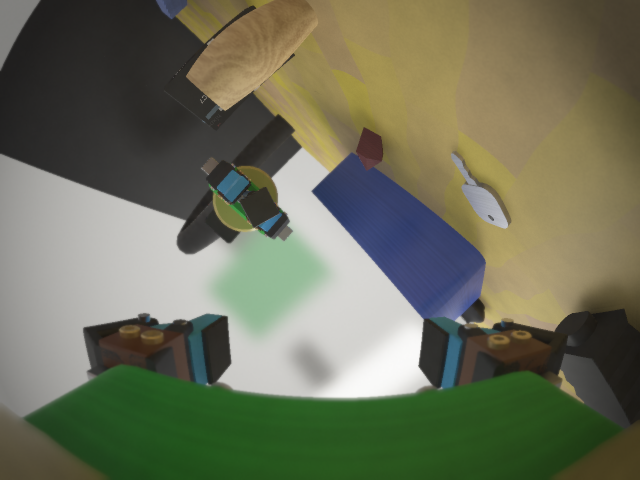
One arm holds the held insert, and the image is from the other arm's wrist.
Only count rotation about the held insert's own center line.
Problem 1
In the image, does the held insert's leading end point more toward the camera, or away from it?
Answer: Toward
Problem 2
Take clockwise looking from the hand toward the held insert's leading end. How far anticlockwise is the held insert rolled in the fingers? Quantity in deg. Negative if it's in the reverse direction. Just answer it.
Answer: 20.1
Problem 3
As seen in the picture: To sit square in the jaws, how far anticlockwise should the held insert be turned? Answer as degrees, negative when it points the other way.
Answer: 20.1
